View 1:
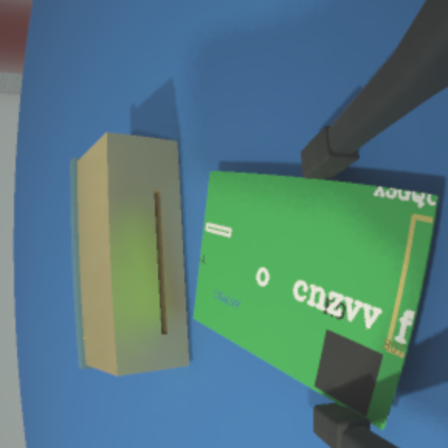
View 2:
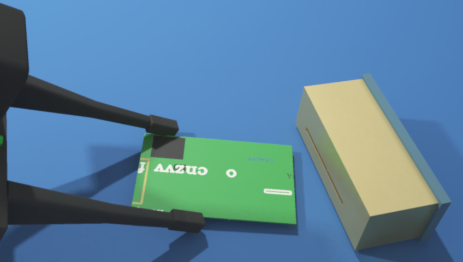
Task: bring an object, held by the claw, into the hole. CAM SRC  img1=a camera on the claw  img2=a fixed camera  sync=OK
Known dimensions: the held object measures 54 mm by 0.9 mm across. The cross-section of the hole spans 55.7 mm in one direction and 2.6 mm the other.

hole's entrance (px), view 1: (160, 261)
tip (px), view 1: (202, 246)
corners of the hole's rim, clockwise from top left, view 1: (154, 190), (160, 190), (167, 334), (161, 335)
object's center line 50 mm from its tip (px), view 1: (301, 279)
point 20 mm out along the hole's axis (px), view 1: (187, 256)
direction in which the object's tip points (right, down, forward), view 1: [-0.52, -0.30, 0.80]
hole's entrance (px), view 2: (323, 163)
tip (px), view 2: (294, 183)
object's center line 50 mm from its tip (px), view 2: (203, 175)
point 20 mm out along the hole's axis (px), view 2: (289, 169)
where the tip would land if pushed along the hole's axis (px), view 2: (322, 178)
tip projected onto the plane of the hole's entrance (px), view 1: (177, 251)

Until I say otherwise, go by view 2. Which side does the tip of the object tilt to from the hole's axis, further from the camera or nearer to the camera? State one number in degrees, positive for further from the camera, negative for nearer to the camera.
-9

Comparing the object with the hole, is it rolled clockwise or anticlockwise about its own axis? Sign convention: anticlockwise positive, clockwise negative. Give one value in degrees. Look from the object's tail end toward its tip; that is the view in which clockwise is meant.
0

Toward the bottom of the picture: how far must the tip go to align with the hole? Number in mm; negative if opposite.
-8

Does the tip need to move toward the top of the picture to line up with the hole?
yes

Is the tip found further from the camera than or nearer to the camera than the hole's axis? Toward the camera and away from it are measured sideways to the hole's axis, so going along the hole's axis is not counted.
further

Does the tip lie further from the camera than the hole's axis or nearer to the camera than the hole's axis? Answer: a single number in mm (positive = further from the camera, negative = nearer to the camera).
+4

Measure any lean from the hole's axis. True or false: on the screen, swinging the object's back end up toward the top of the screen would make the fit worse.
True
